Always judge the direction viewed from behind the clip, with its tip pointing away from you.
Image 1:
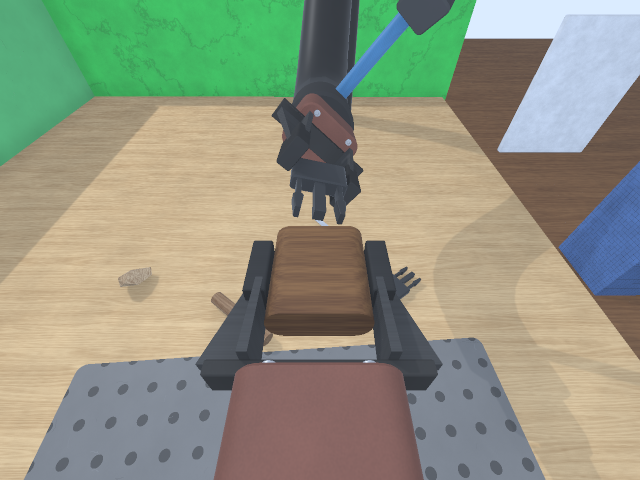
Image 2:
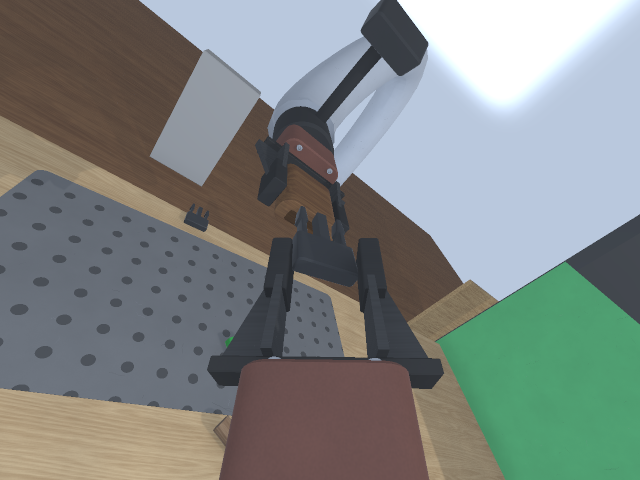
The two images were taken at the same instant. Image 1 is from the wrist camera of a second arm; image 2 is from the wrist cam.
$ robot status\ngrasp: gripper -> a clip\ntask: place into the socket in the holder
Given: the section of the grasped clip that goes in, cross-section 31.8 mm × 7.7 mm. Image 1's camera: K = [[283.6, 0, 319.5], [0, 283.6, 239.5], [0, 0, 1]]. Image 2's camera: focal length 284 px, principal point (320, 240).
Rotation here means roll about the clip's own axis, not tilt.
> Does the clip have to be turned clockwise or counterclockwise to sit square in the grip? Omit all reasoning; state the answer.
counterclockwise
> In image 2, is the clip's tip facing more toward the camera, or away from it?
away
